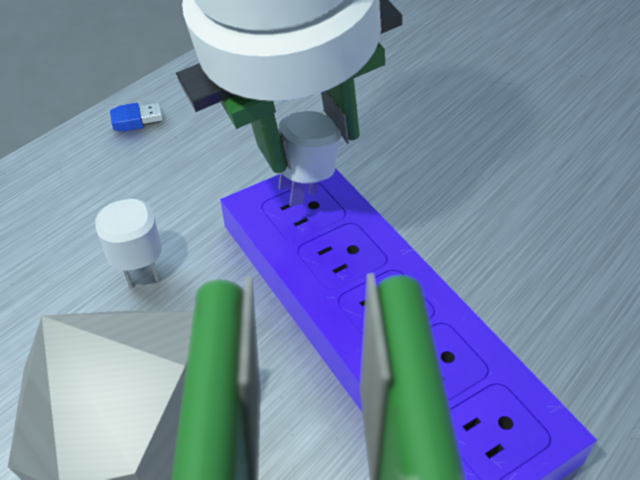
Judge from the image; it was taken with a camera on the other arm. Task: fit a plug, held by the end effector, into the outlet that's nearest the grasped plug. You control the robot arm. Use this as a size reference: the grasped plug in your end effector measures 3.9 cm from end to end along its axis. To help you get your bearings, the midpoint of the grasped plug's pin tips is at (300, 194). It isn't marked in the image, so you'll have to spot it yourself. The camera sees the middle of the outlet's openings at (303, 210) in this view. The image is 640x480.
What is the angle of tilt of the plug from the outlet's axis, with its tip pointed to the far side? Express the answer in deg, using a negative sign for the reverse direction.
-5
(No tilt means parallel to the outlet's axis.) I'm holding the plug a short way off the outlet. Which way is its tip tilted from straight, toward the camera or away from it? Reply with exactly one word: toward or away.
toward
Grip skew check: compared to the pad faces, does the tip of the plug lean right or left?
Left
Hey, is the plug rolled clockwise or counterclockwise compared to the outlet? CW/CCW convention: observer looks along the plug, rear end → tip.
Clockwise
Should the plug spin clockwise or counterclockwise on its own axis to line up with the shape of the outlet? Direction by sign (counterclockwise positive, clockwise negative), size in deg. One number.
6
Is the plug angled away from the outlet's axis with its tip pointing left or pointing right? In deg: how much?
Left, 9°
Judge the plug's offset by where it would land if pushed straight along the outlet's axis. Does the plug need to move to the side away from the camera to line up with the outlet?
Yes
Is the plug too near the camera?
Yes
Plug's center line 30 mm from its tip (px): (308, 141)
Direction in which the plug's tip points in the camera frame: [-0.13, 0.73, 0.67]
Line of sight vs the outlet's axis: 45°
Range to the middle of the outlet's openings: 34.4 cm
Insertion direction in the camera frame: [0.02, 0.67, 0.74]
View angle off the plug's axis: 51°
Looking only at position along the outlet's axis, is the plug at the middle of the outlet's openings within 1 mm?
No
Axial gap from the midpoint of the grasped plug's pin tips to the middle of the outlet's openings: 12.6 mm
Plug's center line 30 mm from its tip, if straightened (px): (297, 145)
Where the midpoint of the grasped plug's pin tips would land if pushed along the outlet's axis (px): (301, 213)
